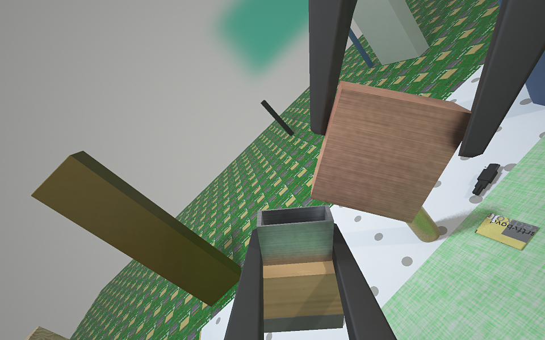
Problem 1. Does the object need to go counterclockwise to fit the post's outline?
Yes

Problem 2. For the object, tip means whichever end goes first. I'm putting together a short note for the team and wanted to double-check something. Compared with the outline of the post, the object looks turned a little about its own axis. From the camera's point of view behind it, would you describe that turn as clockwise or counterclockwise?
Clockwise

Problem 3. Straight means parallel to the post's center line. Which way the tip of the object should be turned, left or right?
It should be turned to the right.

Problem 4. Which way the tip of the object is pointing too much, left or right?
It points too much to the left.

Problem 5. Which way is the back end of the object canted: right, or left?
It's canted right.

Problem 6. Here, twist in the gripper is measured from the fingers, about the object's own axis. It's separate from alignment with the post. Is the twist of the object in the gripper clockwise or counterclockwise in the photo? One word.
counterclockwise

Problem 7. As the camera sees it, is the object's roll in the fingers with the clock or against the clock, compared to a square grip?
against the clock

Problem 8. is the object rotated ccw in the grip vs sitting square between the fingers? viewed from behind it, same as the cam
yes

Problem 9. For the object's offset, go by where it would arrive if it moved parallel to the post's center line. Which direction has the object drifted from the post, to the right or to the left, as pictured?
It has drifted to the right.
